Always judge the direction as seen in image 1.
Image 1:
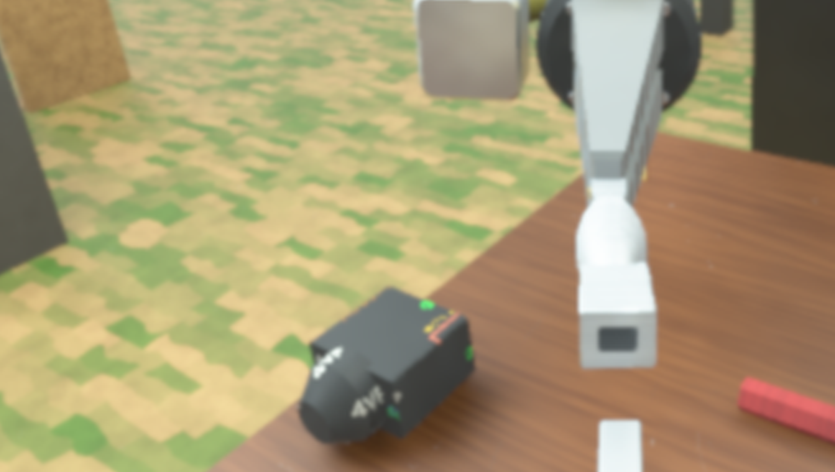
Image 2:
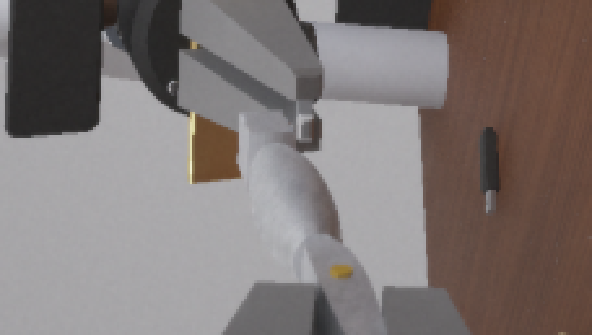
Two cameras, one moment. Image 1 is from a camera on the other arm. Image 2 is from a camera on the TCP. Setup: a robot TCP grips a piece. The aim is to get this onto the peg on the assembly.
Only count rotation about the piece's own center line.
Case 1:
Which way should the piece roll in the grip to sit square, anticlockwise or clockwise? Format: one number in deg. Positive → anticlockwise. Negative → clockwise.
0
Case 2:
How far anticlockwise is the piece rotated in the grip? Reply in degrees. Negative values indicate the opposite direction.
0
